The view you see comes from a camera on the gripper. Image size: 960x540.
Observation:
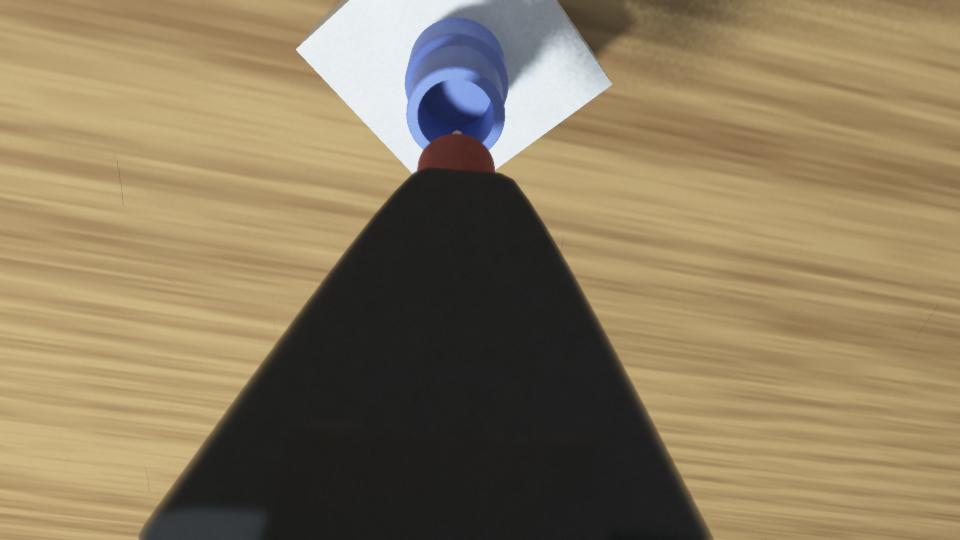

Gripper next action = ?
It's lined up and straight, so push it straight in.
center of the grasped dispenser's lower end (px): (457, 135)
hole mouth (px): (455, 117)
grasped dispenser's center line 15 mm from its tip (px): (456, 162)
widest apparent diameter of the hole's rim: 77 px
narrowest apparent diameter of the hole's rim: 73 px
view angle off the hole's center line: 20°
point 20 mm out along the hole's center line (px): (454, 150)
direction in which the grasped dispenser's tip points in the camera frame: [-0.03, -0.54, 0.84]
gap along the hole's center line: 9 mm
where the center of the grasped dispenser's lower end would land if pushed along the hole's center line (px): (457, 121)
